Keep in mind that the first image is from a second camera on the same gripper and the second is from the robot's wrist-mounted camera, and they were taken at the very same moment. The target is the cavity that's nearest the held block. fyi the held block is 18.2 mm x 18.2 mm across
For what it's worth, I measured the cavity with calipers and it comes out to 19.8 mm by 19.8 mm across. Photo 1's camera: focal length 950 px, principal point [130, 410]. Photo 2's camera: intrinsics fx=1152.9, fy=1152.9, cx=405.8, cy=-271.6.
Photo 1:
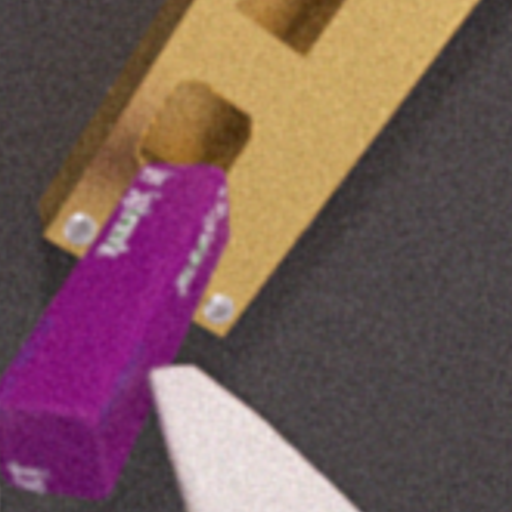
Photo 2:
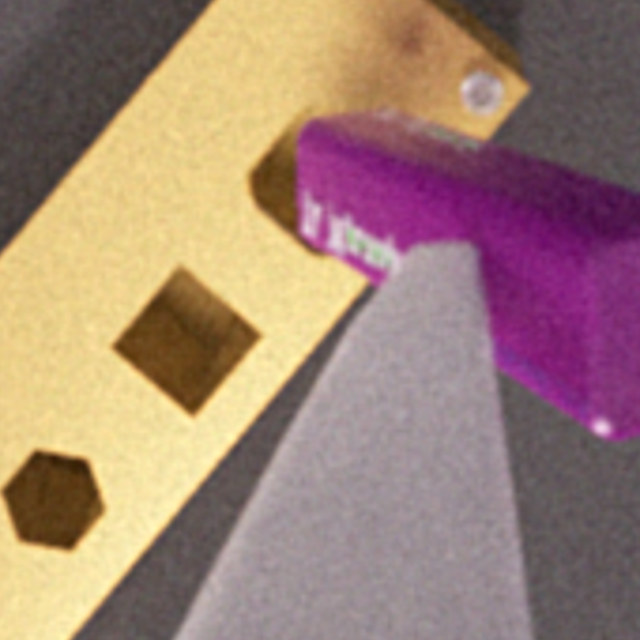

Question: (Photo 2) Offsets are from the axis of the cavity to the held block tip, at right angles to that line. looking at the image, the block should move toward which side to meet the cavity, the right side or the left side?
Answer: the left side

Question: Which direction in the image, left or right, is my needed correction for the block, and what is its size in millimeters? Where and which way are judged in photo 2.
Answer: Left, 4.6 mm

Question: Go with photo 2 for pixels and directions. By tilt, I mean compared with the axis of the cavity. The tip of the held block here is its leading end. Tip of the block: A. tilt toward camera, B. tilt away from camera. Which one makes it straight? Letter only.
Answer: A

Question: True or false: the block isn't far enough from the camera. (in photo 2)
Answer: True

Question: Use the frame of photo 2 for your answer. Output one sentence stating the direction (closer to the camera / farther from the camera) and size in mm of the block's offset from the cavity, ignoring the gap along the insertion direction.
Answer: The block is 8.6 mm closer to the camera.

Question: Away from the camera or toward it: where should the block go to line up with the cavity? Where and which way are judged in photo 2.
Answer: Away from it

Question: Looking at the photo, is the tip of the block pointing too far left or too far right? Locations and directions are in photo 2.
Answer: It's pointing too far left.

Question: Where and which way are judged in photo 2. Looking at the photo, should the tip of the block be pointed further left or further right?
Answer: It should be pointed further right.

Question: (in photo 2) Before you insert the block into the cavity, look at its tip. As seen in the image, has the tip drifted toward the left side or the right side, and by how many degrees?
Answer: The left side, 25 degrees
